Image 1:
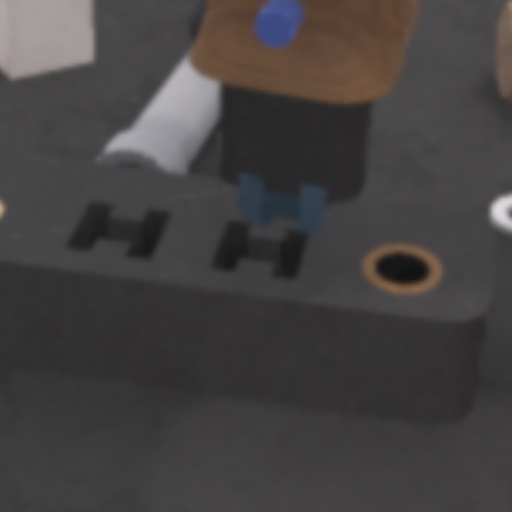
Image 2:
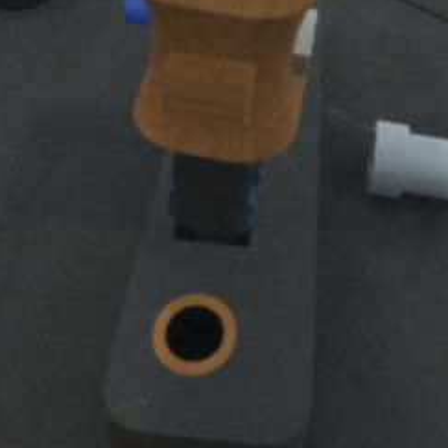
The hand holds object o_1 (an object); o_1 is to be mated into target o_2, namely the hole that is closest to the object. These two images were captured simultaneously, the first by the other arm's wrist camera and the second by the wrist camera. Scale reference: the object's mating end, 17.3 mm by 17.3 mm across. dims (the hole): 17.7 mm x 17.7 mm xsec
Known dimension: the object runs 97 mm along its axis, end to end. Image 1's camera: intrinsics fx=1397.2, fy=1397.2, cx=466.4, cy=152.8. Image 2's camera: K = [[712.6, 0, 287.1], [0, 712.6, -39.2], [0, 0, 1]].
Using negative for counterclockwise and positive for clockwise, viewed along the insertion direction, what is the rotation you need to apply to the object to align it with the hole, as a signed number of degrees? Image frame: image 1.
-5°
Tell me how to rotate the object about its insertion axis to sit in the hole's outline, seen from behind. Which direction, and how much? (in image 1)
Counterclockwise, 5 degrees
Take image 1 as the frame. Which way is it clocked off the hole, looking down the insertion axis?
Clockwise
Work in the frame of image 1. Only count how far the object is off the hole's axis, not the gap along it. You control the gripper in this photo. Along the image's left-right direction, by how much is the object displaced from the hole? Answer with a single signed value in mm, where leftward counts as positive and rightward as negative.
-5.6 mm
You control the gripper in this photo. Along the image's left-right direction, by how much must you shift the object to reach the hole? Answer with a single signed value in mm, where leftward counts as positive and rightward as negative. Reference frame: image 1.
+5.6 mm
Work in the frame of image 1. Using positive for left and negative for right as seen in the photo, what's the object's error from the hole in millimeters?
-5.6 mm
